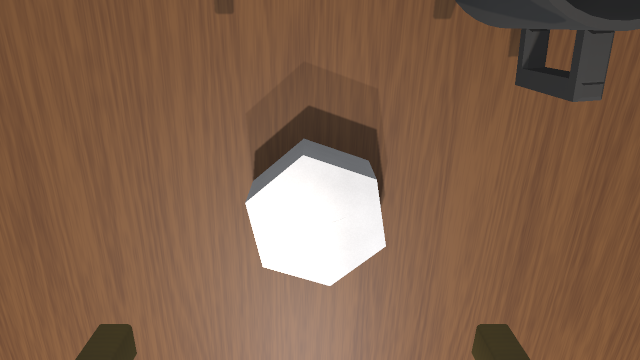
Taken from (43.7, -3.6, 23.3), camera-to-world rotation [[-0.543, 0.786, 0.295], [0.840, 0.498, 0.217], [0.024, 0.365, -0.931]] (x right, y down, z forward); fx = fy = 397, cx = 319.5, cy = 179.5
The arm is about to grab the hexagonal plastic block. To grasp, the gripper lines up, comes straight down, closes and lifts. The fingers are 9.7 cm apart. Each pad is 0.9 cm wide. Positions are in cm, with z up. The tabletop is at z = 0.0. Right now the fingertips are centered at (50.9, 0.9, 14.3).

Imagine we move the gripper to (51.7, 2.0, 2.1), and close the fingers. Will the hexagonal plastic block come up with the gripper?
Yes.

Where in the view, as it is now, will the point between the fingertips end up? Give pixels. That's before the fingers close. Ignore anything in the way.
(317, 202)

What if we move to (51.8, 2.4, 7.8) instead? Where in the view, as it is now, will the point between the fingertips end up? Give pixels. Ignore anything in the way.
(327, 260)

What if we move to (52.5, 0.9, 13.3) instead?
(280, 349)

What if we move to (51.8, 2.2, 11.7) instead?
(324, 316)
